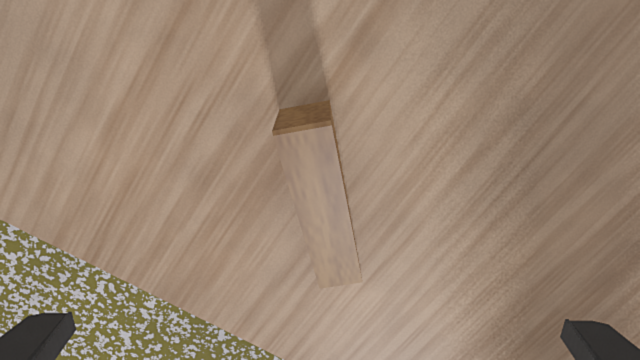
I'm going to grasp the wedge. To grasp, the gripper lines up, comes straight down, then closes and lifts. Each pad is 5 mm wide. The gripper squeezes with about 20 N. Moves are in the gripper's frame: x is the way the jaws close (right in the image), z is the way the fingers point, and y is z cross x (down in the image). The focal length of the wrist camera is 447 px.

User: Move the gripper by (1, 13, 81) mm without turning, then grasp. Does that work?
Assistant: No

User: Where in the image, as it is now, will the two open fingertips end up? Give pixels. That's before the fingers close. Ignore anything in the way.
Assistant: (185, 206) and (457, 210)
